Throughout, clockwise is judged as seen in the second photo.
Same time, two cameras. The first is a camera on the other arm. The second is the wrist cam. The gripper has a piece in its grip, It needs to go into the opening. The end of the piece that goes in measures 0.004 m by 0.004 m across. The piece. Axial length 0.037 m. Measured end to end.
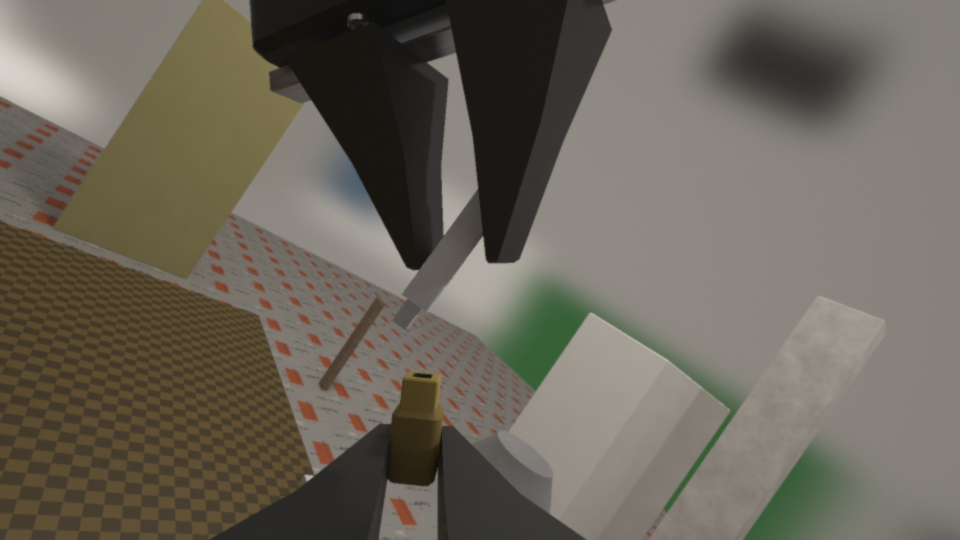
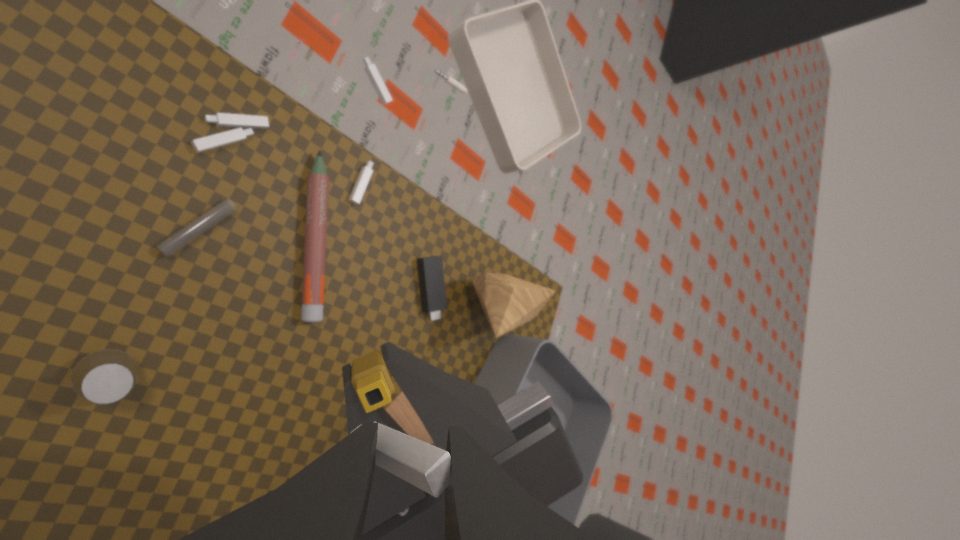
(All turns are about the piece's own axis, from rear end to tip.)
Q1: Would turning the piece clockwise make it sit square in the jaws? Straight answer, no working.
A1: Yes
